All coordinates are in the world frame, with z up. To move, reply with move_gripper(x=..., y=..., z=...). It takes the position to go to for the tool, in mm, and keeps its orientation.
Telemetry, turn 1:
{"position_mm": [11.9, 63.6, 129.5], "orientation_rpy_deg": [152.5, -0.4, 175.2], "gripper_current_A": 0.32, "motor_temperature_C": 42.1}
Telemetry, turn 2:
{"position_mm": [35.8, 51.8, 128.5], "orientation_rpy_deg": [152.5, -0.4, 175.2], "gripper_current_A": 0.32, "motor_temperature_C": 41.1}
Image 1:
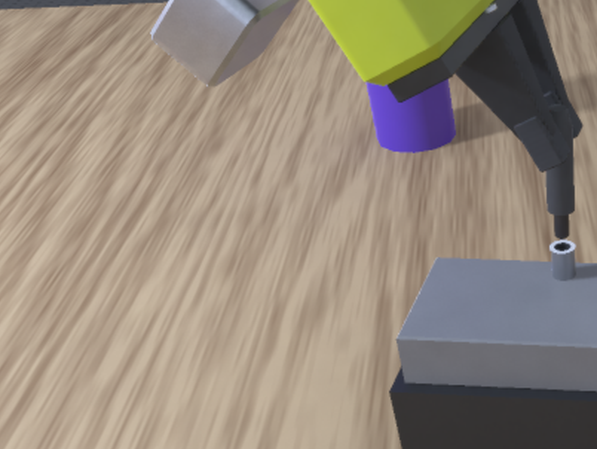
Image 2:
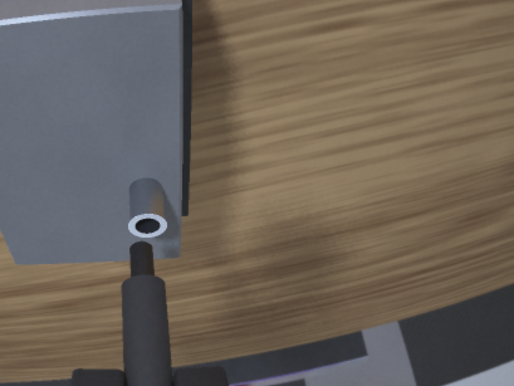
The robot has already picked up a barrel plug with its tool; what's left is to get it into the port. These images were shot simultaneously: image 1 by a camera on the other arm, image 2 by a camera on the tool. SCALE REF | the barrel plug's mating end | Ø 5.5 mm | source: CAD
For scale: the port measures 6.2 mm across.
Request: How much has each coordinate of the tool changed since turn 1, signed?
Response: [23.9, -11.8, -1.0]
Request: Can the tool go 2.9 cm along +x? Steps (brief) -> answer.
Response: Now at [35.8, 51.8, 128.5]
Move by [29.0, 0.0, 0.0]
x: 35.8 + 29.0 = 64.8
y: 51.8 + 0.0 = 51.8
z: 128.5 + 0.0 = 128.5
Answer: move_gripper(x=64.8, y=51.8, z=128.5)
